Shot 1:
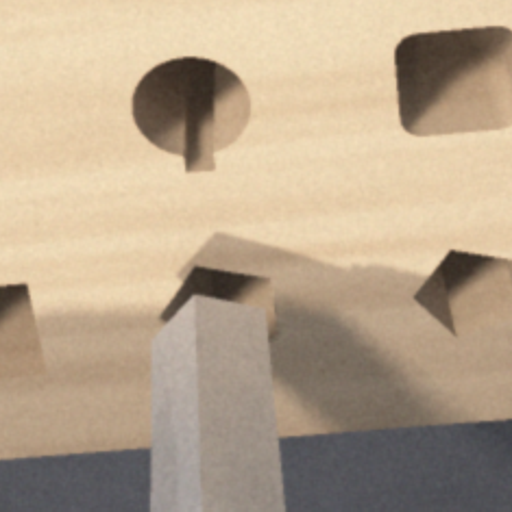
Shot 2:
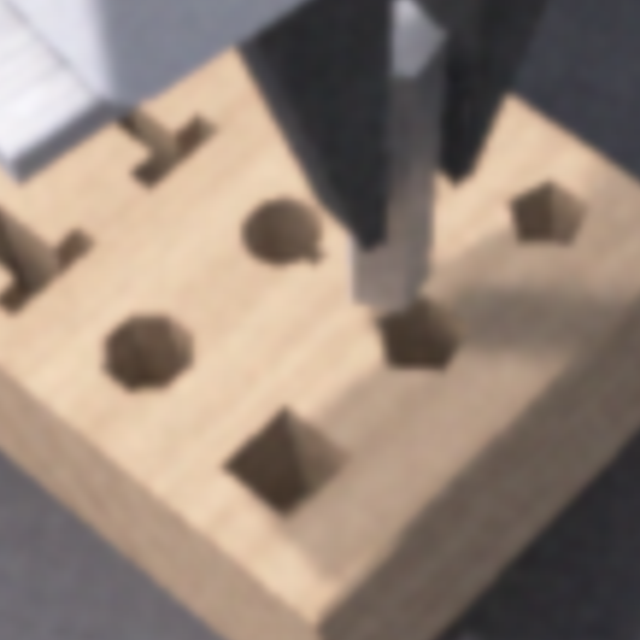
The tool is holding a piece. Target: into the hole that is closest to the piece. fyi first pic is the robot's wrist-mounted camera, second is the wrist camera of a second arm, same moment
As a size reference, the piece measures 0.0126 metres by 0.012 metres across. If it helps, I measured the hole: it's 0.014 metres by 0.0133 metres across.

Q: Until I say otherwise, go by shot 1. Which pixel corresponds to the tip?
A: (214,337)

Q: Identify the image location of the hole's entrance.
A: (222,313)

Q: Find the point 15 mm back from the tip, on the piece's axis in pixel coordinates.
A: (221,474)

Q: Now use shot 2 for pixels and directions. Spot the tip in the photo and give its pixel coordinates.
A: (385,278)

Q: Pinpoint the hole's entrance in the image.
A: (420,334)

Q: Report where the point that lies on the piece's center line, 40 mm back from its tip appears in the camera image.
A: (391,105)

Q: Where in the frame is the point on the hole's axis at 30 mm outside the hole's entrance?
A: (409,214)

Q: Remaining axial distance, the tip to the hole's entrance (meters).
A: 0.009 m

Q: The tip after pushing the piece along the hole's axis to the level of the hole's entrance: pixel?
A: (389,312)

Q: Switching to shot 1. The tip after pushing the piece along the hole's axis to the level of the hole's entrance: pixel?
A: (215,272)

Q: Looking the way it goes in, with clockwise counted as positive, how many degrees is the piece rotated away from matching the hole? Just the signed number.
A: +7

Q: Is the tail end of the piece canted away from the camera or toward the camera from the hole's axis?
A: Away

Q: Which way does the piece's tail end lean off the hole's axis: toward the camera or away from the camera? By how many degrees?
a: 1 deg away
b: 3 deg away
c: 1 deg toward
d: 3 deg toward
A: b

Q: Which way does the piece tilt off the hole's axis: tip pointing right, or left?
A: Left

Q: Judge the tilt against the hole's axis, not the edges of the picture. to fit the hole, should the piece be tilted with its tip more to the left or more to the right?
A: right

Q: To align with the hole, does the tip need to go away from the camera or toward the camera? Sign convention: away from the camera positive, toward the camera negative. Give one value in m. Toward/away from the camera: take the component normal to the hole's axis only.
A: 0.006

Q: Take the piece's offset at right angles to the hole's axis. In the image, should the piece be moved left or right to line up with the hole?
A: Right

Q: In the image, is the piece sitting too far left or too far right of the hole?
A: Left
